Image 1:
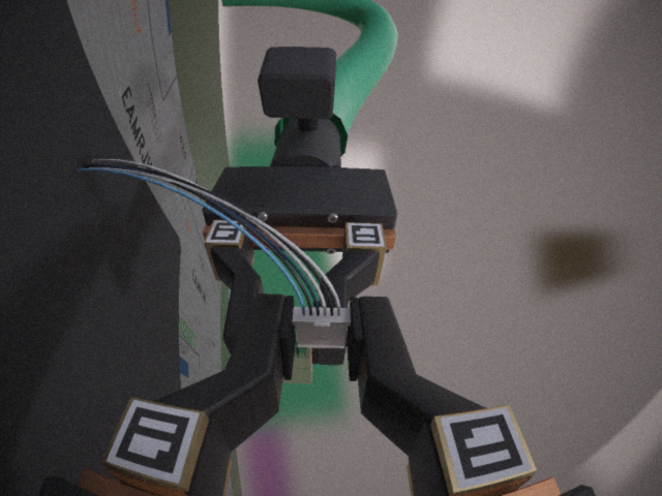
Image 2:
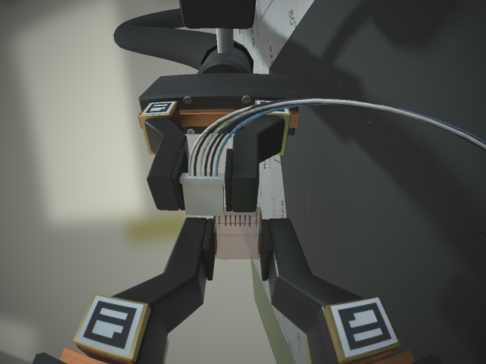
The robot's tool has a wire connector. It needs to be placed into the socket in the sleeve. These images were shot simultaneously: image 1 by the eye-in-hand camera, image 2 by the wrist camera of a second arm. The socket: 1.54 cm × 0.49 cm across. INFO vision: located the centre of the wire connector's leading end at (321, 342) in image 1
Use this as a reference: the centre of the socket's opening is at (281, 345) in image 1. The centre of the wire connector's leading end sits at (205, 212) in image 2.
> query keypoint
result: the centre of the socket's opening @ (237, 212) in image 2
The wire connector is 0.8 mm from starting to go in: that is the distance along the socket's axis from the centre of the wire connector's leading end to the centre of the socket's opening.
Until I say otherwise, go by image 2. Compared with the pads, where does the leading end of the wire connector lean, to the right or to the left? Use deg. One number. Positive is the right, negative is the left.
0
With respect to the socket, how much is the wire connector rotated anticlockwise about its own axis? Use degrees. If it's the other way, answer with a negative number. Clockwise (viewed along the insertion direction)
0
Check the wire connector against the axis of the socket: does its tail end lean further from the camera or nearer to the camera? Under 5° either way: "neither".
neither
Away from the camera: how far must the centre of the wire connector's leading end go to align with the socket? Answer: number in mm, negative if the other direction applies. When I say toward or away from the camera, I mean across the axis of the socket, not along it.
0.2
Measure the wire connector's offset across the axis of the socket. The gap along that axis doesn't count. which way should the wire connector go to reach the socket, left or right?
right
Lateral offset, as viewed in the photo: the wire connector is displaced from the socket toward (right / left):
Left
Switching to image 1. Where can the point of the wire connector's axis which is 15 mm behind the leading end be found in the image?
(321, 317)
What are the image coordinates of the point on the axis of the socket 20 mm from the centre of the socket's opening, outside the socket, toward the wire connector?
(275, 311)
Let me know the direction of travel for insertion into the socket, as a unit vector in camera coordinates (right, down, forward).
[-0.04, 0.73, 0.69]
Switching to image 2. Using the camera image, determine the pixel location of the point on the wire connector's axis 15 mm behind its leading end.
(203, 179)
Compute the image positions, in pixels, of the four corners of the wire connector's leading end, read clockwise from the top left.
(188, 209), (224, 210), (223, 216), (186, 215)
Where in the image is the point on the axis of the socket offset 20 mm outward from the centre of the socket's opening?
(238, 167)
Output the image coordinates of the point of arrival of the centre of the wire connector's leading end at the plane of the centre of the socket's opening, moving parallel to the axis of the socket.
(205, 214)
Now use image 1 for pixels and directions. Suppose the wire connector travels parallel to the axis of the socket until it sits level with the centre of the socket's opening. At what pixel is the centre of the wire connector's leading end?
(321, 343)
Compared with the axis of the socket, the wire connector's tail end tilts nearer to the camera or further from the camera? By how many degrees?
0°
